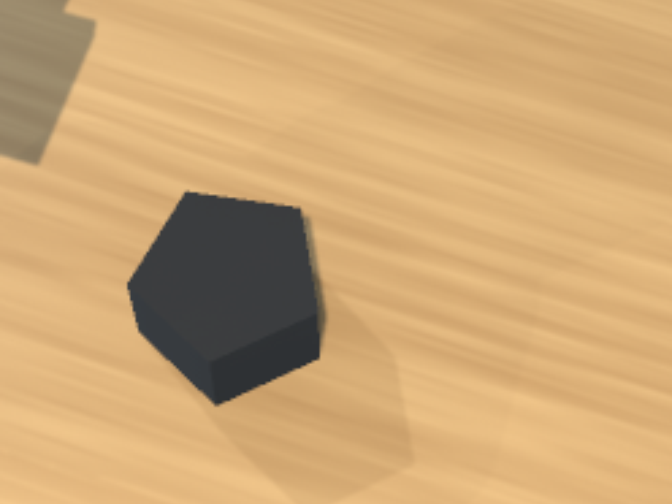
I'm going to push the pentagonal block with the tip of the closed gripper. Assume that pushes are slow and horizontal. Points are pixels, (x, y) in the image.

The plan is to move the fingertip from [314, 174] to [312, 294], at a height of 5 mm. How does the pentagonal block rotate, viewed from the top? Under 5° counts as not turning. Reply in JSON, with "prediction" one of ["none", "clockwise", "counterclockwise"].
{"prediction": "clockwise"}
